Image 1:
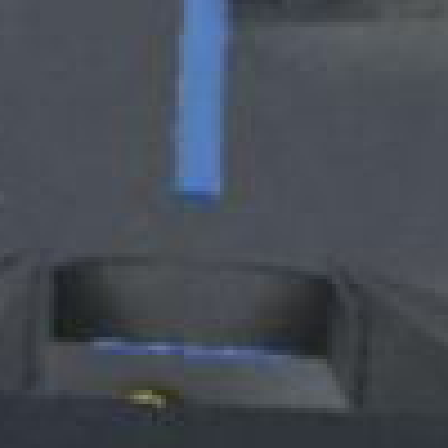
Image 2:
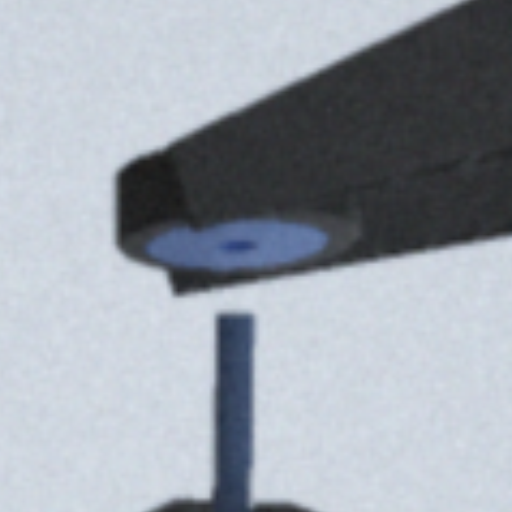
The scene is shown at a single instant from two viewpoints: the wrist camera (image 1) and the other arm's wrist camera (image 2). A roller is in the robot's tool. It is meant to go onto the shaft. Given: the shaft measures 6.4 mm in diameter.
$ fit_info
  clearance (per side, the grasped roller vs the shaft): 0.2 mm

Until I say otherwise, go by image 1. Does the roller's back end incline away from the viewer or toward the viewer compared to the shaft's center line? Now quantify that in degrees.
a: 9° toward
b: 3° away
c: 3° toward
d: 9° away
b
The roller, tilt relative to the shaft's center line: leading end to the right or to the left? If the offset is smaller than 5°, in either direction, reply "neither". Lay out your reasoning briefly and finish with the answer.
Leading end at (192, 271)
10 mm back along its center line: (188, 341)
If it were straight, that would be at (189, 341)
The difference has a component of 0.9 px to the left
At about 7.11 px/mm, that's 0.9 / 7.11 = 0.1 mm
Its back end leans asin(0.1 / 10) = 1° that way, so its leading end points to the right
Final answer: neither
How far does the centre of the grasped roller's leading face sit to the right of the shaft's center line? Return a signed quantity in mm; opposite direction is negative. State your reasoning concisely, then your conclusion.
Leading end at (192, 271), shaft at (196, 195)
Gap along the axis ≈ 11.2 mm
Pushed straight on, it lands at (196, 195)
Its miss has a component of 0.3 px to the left
Scale that way ≈ 6.94 px/mm
Offset = 0.3 / 6.94 = 0.0 mm
Final answer: 0.0
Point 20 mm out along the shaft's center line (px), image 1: (190, 333)
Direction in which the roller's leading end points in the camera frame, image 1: [0.06, -0.99, 0.15]
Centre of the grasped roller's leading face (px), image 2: (236, 246)
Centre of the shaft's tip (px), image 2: (235, 315)
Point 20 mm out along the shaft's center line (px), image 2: (237, 192)
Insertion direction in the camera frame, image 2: [-0.02, 0.99, -0.11]
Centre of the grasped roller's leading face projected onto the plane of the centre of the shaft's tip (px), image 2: (235, 315)
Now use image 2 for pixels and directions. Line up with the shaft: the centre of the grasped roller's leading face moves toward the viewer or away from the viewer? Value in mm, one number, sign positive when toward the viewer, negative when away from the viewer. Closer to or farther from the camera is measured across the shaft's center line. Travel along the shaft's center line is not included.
0.0
